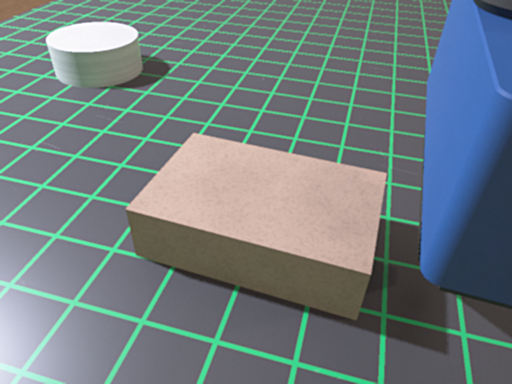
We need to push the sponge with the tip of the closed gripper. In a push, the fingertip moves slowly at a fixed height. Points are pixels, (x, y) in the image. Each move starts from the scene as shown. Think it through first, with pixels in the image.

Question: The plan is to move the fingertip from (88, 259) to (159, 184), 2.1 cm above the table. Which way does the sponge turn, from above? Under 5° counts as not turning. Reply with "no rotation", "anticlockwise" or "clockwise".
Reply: Center of mass: (263, 213)
Looking along the push, its line passes 5.0 cm left of the center of mass.
Pushing on the left turns it clockwise.
Answer: clockwise

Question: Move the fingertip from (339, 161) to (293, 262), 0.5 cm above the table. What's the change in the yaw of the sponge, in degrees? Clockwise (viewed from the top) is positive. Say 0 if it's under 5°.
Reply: Center of mass: (263, 213)
Looking along the push, its line passes 2.0 cm left of the center of mass.
Pushing on the left turns it clockwise.
Answer: 42
